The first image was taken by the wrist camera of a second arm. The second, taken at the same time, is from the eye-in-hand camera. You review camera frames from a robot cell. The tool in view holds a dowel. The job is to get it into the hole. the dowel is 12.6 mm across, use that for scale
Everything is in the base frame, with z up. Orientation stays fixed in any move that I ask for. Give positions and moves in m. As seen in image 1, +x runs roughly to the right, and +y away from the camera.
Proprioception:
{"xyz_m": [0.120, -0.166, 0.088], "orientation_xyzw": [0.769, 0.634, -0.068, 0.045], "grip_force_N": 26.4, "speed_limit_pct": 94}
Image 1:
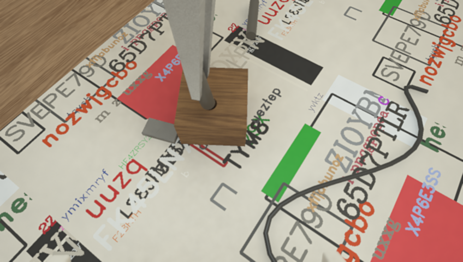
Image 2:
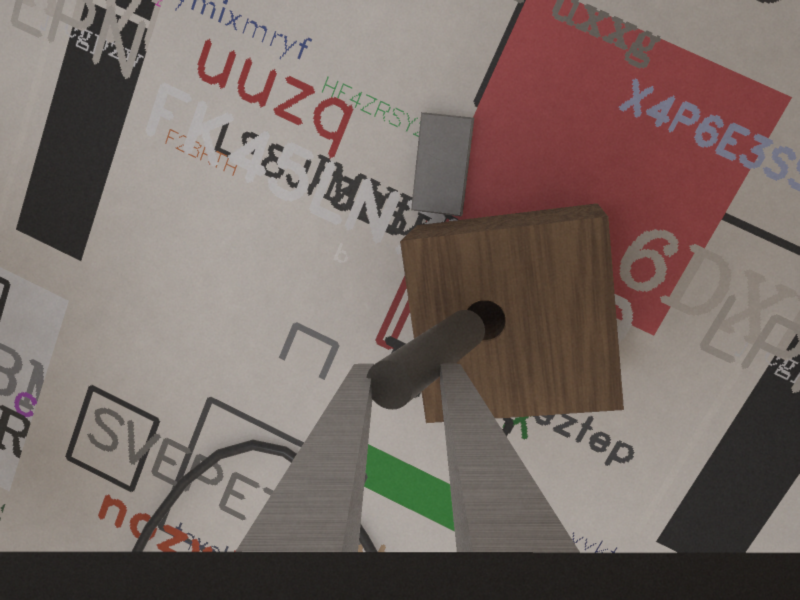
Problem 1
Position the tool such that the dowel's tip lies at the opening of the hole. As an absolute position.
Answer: [0.121, -0.161, 0.078]

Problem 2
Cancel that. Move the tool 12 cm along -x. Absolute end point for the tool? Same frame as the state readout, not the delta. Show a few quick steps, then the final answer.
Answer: Now at [0.120, -0.166, 0.088]
Move by [-0.120, 0.000, 0.000]
x: 0.120 - 0.120 = 0.000
y: -0.166 + 0.000 = -0.166
z: 0.088 + 0.000 = 0.088
=> [0.000, -0.166, 0.088]
